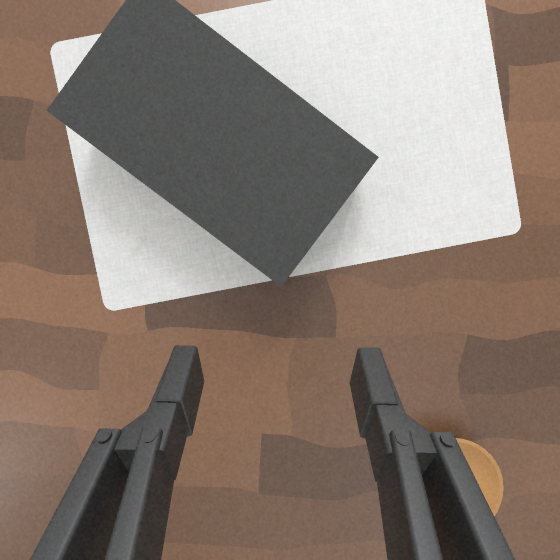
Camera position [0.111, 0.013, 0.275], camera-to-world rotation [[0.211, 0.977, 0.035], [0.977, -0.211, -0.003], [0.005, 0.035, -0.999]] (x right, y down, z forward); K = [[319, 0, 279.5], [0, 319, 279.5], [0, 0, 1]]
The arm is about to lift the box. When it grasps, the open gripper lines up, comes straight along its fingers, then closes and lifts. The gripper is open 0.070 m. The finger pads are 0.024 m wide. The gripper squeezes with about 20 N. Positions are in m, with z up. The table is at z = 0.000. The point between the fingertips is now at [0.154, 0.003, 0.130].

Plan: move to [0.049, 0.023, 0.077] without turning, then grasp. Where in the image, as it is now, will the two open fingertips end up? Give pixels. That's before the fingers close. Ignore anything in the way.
[216, 166] and [330, 168]

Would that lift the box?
No.
